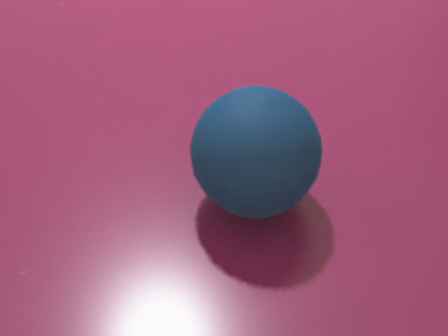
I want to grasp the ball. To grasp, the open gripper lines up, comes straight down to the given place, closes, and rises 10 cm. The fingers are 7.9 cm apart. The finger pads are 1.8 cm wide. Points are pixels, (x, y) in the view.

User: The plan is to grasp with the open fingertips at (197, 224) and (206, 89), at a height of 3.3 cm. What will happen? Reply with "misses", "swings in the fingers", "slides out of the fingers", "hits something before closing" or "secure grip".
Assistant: slides out of the fingers
